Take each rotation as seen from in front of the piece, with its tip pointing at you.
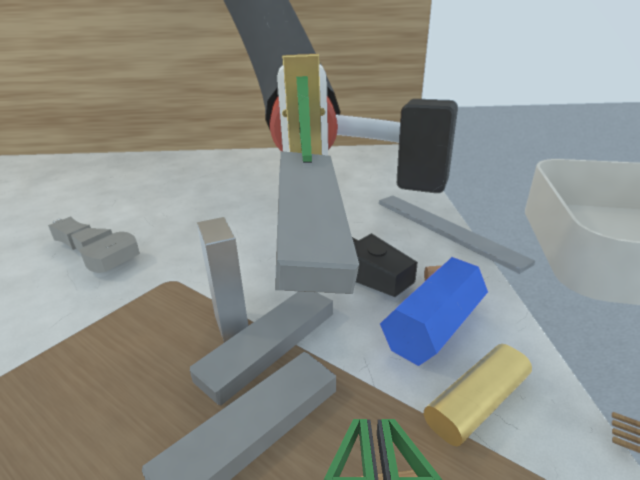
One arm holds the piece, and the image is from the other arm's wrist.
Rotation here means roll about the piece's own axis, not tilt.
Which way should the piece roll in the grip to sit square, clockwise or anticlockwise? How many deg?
Anticlockwise, 9°
